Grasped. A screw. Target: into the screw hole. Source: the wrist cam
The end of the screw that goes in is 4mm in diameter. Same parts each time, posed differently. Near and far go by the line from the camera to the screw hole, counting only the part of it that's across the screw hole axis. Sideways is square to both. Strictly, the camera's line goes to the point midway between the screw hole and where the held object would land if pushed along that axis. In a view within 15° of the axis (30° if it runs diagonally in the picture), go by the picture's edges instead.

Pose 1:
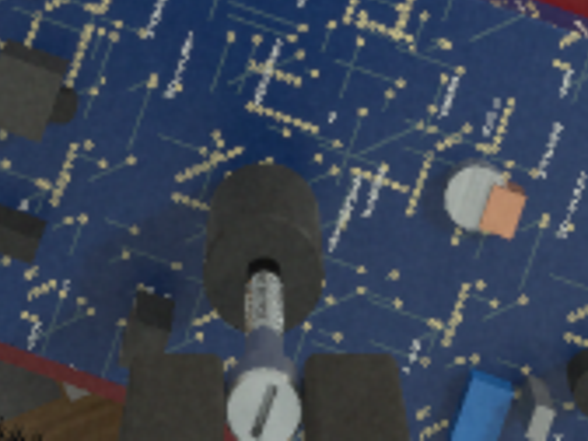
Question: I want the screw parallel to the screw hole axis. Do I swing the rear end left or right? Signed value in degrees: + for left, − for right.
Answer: 0
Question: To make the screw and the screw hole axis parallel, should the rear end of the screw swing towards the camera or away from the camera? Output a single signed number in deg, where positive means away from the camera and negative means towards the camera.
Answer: 0
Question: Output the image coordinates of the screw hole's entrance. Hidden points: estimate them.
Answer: (263, 276)
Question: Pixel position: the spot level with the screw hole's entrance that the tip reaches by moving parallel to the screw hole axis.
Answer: (264, 277)

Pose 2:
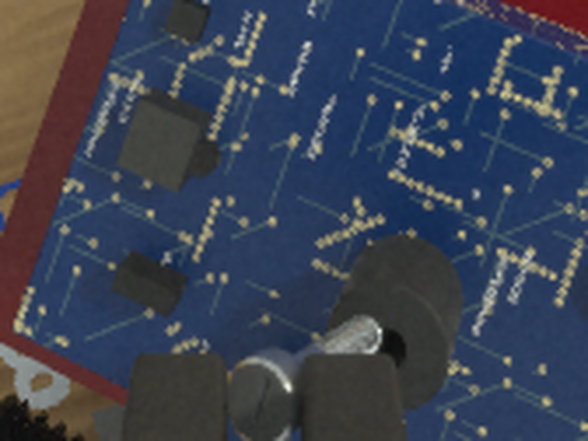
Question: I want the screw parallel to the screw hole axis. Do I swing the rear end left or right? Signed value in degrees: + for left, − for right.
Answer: -16
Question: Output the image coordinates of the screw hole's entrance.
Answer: (386, 348)
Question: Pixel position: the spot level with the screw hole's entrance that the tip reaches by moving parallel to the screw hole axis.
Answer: (366, 331)

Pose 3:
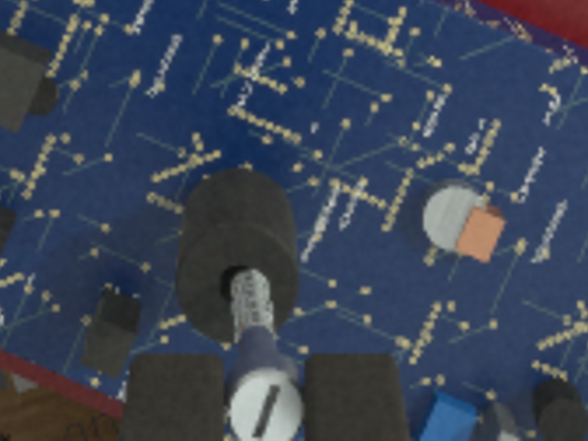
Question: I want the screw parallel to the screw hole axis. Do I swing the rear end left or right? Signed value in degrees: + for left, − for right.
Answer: 3
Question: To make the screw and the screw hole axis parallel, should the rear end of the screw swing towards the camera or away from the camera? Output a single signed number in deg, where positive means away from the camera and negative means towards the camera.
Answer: -1
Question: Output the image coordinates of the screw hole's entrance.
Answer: (237, 284)
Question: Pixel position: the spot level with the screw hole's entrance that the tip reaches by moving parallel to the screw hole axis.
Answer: (249, 285)

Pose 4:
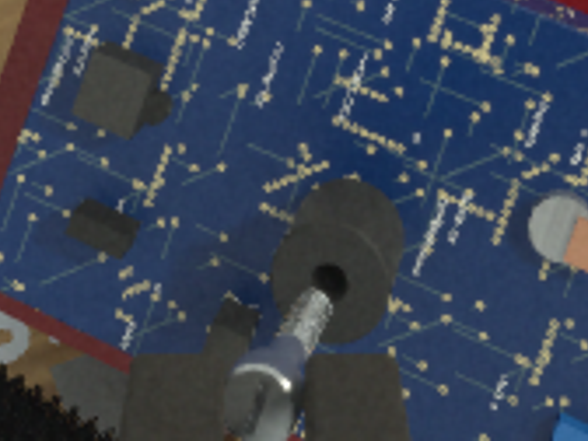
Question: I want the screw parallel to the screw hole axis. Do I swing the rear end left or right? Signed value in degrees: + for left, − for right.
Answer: -3
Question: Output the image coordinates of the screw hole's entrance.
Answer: (329, 283)
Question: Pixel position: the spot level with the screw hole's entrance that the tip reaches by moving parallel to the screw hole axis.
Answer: (321, 289)

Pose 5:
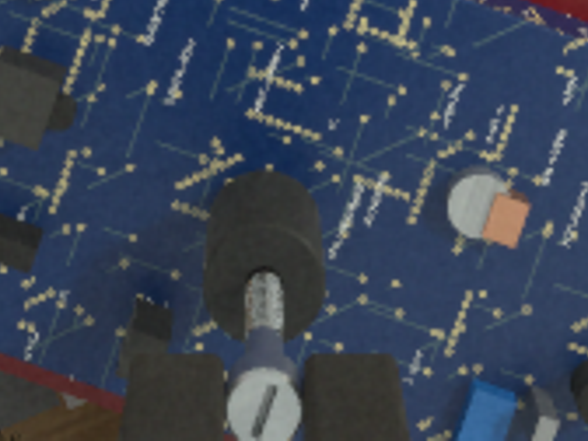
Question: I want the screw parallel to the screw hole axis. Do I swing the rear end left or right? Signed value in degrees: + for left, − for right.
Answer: 0
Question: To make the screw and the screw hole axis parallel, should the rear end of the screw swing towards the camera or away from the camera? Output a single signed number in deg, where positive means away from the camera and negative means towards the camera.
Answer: 0
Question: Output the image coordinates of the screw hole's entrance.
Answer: (263, 286)
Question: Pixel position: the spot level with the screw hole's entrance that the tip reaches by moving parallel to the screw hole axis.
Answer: (263, 286)
